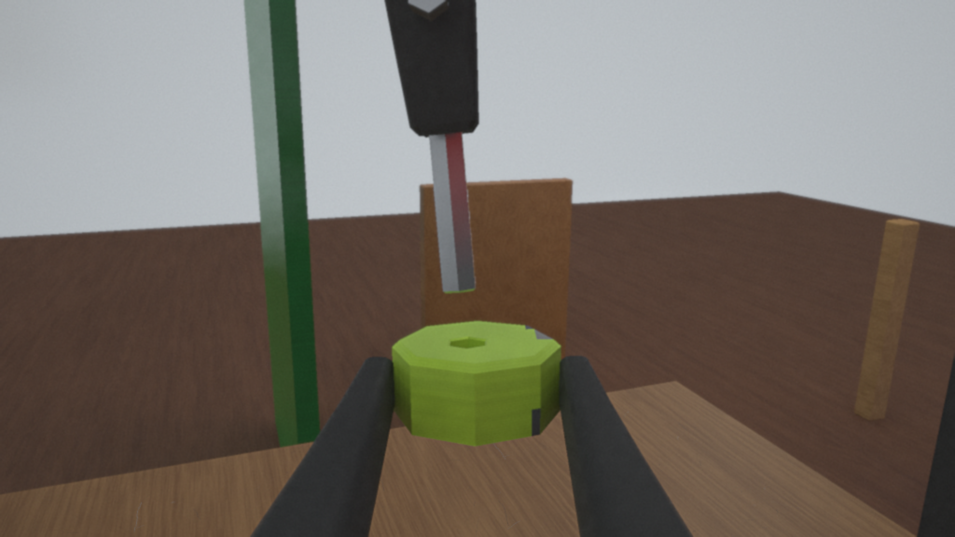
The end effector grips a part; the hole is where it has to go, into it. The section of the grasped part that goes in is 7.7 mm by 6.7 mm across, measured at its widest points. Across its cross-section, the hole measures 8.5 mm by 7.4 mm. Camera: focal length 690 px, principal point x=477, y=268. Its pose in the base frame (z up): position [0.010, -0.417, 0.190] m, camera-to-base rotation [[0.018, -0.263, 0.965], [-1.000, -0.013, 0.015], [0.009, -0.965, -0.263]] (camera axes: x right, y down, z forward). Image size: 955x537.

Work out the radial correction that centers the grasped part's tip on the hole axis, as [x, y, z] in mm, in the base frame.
[-0.7, -1.5, 0.1]
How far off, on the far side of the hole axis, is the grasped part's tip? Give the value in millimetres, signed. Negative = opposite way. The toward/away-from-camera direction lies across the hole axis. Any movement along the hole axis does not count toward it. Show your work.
Tip at x=459, y=290, hole at x=467, y=342
Gap along the axis ≈ 11.0 mm
Pushed straight in, it lands at x=460, y=341
Its miss has a component of 1.0 px further from the camera
Scale that way ≈ 1.3 px/mm
Offset = 1.0 / 1.3 = 0.8 mm
Answer: 0.8
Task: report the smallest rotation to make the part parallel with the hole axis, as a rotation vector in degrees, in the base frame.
[4, -4, 0]
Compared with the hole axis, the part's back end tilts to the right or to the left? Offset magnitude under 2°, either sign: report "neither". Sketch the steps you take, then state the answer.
Tip at x=459, y=290
30 mm back along its center line: x=446, y=146
If it were straight, that would be at x=457, y=145
The difference has a component of 10.8 px to the left
At about 4.92 px/mm, that's 10.8 / 4.92 = 2.2 mm
Its back end leans asin(2.2 / 30) = 4° that way, so its tip points to the right
Answer: left
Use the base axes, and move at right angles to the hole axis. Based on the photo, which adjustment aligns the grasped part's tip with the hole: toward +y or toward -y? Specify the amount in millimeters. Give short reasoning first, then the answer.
Move to the right ≈ 1.4 mm, along [0.04, -1.00, 0.02]
Move further from the camera ≈ -0.8 mm, along [0.99, 0.04, -0.10]
y: 1.4 × -1.0 + -0.8 × 0.04 = -1.4 mm
Answer: 1.4 mm -y
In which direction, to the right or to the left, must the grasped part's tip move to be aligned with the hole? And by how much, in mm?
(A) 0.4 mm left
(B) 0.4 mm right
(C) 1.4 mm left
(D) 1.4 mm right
D
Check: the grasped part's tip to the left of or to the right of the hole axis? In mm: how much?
1.4 mm left
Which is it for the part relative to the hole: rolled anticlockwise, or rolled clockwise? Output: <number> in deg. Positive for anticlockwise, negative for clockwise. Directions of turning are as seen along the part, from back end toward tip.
0
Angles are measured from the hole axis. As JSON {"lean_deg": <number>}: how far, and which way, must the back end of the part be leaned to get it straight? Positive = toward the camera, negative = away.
{"lean_deg": 4}
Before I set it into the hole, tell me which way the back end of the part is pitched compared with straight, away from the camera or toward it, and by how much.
Away from the camera by 4°
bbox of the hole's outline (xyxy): [449, 337, 484, 347]
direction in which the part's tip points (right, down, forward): [0.08, 0.99, 0.10]
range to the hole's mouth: 14.6 cm
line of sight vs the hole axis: 74°
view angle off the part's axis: 83°
